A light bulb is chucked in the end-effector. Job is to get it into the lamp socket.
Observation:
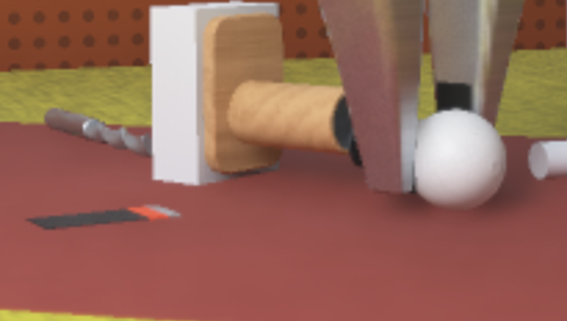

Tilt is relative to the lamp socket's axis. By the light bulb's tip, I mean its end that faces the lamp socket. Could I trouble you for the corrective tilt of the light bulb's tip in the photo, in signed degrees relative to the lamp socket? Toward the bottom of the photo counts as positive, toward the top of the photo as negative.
+4°
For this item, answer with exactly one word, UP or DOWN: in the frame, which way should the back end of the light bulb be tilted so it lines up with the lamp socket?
UP
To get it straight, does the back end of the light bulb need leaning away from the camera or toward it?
Away from the camera
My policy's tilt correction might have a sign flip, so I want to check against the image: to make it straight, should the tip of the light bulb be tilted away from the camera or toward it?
The tip should be tilted toward the camera.
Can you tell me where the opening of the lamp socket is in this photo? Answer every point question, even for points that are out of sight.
(351, 121)
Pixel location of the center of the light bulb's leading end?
(364, 141)
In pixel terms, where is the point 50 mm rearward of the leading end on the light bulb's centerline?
(494, 168)
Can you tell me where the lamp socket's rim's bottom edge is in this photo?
(348, 150)
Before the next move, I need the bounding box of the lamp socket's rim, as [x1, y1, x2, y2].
[333, 93, 368, 150]
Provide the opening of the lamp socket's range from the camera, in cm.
53.7 cm
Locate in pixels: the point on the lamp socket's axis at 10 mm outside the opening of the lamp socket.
(376, 124)
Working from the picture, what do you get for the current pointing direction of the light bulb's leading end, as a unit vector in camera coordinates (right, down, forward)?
[-0.69, -0.07, 0.72]
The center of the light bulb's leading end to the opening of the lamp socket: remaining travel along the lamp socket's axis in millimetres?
9.5 mm
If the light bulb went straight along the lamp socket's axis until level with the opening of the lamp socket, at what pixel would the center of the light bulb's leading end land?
(340, 139)
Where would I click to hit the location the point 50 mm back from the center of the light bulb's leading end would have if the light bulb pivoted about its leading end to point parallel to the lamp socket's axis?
(501, 155)
